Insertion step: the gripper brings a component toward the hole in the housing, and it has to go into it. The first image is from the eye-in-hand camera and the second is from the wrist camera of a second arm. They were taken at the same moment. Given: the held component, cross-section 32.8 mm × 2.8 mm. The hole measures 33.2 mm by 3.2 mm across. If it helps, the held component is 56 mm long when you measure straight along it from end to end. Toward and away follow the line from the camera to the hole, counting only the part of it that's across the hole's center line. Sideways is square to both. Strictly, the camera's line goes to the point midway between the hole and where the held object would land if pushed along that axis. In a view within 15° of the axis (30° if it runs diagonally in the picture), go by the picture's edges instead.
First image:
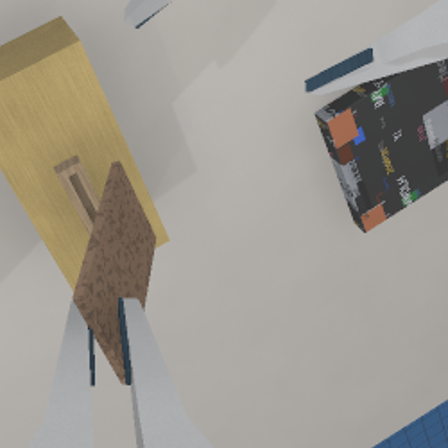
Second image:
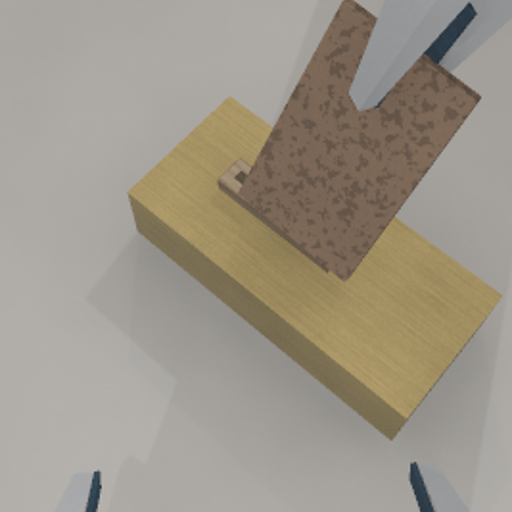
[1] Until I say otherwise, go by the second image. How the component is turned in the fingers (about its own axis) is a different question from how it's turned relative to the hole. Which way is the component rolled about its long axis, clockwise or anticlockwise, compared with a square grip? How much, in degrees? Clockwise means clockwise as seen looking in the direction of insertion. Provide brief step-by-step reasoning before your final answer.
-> Across its leading end, its midline runs from (240, 191) to (346, 280)
Square in the fingers, that would run from (259, 184) to (328, 289)
So it's rolled about 24° anticlockwise
Answer: 24 deg anticlockwise
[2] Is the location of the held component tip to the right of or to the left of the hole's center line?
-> Right
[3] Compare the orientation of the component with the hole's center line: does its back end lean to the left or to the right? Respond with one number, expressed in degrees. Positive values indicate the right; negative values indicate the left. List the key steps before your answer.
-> Leading end at (292, 235)
30 mm back along its center line: (351, 142)
If it were straight, that would be at (300, 170)
The difference has a component of 49.7 px to the right
At about 4.81 px/mm, that's 49.7 / 4.81 = 10.3 mm
Its back end leans asin(10.3 / 30) = 20° that way, so its leading end points to the left
Answer: 20
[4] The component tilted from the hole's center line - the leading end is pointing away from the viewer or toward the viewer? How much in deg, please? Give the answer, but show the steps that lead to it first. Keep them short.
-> Leading end at (292, 235)
30 mm back along its center line: (351, 142)
If it were straight, that would be at (300, 170)
The difference has a component of 42.1 px away from the viewer
At about 4.13 px/mm, that's 42.1 / 4.13 = 10.2 mm
Its back end leans asin(10.2 / 30) = 20° that way, so its leading end points toward the viewer
Answer: 20 deg toward
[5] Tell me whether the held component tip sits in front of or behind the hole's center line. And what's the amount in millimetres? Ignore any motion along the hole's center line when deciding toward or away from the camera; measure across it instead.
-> 19.3 mm in front
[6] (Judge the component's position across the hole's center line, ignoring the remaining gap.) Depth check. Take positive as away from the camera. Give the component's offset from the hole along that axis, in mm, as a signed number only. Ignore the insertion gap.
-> -19.3
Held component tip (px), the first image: (134, 201)
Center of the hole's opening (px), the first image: (89, 208)
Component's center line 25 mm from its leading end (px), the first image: (122, 256)
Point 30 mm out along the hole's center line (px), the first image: (116, 260)
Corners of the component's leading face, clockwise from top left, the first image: (111, 162), (120, 160), (156, 237), (148, 239)
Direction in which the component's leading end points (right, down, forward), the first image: [0.18, -0.52, 0.83]
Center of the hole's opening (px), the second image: (283, 209)
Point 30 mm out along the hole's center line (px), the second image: (288, 151)
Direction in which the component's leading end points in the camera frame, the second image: [-0.39, 0.67, 0.64]
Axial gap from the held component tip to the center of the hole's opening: 24.3 mm
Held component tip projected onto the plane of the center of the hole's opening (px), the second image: (288, 275)
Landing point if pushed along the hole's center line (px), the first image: (111, 162)
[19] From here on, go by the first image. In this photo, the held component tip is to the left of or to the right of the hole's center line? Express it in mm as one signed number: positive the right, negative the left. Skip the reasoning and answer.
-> 14.6
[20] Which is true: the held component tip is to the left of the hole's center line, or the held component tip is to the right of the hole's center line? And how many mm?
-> 14.6 mm right
